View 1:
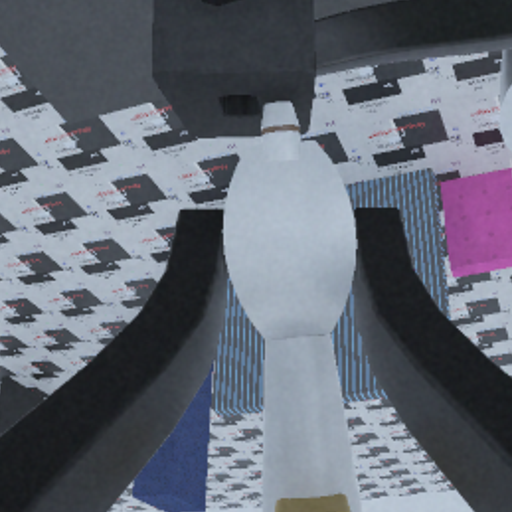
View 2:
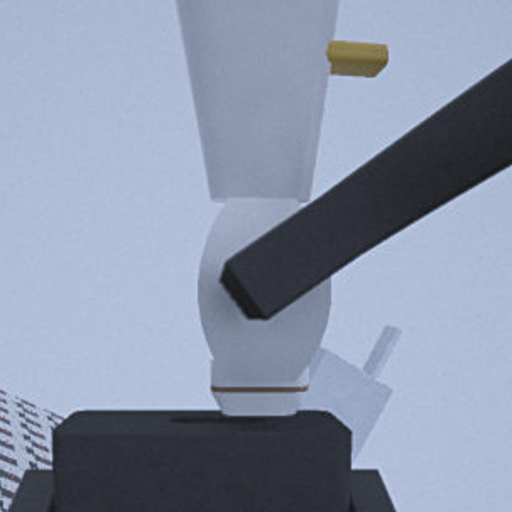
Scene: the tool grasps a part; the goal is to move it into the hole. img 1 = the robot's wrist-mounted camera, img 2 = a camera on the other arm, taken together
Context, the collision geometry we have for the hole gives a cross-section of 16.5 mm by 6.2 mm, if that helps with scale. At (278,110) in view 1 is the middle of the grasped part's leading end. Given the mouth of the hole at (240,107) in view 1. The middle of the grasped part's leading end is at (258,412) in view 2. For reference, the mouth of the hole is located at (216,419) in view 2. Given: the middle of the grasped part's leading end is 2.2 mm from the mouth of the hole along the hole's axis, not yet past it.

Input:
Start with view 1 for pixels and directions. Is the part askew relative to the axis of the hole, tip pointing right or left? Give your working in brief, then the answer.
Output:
Tip at (278,110)
50 mm back along its center line: (305,437)
If it were straight, that would be at (285,438)
The difference has a component of 20.4 px right
At about 6.64 px/mm, that's 20.4 / 6.64 = 3.1 mm
Its rear end leans asin(3.1 / 50) = 4° that way, so its tip points left
So: Left
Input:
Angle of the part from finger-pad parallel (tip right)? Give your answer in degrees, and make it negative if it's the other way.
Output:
-5
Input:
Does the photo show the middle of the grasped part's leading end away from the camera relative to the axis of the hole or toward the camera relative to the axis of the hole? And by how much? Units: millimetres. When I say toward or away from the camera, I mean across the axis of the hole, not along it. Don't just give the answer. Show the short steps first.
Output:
View 1: tip at (278,110), hole at (240,107)
View 2: tip at (258,412), hole at (216,419)
Let g be the gap along the axis, d the offset away from view 1's camera, and s the offset to the right in view 1
s ≈ 6.0 mm
In view 1 it looks 0.6 mm out along the axis: 0.98 g + 0.22 d - 0.01 s = 0.6
In view 2 it looks 6.9 mm across the axis (right is positive): -1.0 d - 0.01 s = 6.9
Solving: g = 2.2 mm, d = -7.0 mm
So: Toward, 7.0 mm
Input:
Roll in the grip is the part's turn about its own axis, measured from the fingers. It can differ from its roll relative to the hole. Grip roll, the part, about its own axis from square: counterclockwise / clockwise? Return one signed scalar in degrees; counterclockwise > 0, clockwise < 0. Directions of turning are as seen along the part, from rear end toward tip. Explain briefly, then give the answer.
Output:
Across its tip, its midline runs from (265,111) to (292,109)
Square in the fingers, that would run from (265,111) to (292,109)
So it's rolled about 0°
So: 0
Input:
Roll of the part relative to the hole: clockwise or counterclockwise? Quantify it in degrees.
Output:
0 deg
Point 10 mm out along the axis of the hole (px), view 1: (241,168)
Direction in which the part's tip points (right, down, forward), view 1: [-0.08, -0.99, 0.13]
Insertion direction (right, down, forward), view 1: [-0.02, -0.99, 0.14]
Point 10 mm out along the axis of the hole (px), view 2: (216,361)
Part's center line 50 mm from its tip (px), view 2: (259,103)
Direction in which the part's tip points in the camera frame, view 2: [0.01, 0.97, 0.24]
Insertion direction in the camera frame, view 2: [0.00, 0.98, 0.18]
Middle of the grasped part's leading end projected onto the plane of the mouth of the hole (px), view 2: (258,425)
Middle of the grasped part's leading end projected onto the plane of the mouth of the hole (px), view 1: (278,96)
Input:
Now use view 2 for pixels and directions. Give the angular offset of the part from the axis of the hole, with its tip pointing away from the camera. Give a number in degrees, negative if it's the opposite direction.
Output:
+4
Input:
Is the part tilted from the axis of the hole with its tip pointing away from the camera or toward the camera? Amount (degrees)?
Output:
Away, 4 deg
